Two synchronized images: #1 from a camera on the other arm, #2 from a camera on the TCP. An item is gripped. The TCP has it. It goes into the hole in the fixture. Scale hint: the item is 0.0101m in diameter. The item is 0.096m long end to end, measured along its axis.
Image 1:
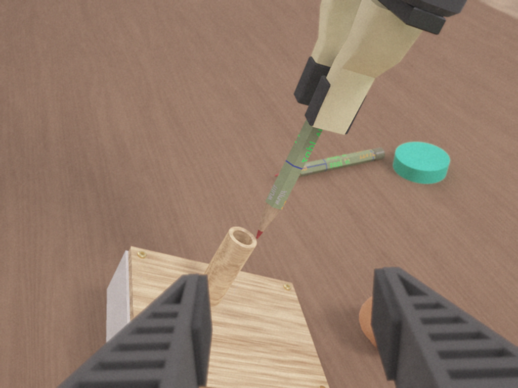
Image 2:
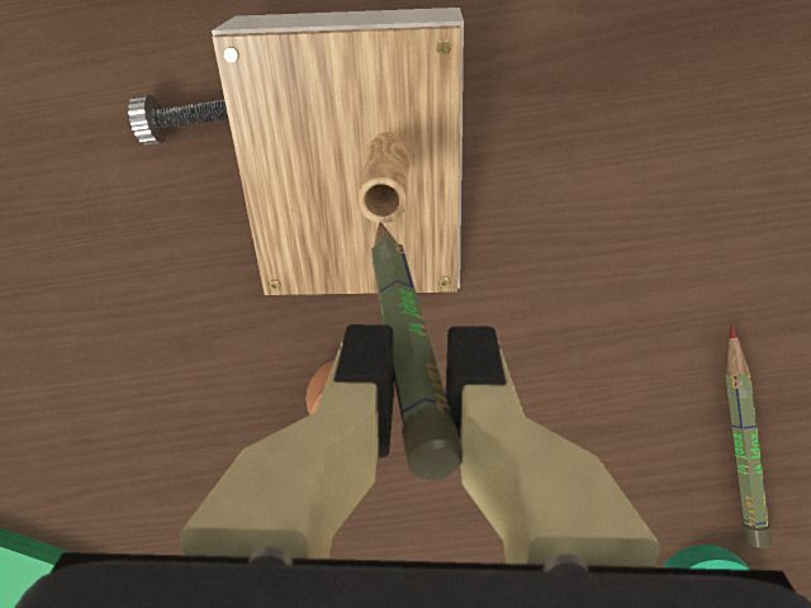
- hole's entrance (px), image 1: (243, 236)
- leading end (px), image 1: (256, 238)
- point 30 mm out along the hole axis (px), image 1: (272, 189)
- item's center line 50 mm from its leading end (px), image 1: (302, 149)
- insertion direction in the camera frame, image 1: [-0.46, 0.76, 0.46]
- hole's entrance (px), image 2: (381, 201)
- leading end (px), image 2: (380, 223)
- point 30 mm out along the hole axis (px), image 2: (374, 249)
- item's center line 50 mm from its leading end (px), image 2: (401, 315)
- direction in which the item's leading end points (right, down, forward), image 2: [-0.14, -0.55, 0.82]
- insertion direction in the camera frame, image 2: [0.03, -0.56, 0.83]
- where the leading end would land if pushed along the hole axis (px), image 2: (380, 221)
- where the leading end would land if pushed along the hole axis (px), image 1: (255, 240)

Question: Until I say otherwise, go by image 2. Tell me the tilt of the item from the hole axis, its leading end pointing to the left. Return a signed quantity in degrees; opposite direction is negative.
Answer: 9

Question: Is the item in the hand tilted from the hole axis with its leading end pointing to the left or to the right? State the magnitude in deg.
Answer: left, 9°

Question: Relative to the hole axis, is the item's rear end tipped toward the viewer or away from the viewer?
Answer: toward

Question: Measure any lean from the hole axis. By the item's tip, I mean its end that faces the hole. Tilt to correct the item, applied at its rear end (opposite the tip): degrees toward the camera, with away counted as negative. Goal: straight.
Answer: -2°

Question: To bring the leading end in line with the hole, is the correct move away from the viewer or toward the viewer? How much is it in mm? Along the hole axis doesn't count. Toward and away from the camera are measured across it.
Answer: toward, 6.6 mm

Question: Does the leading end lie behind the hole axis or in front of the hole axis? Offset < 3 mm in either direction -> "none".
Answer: behind
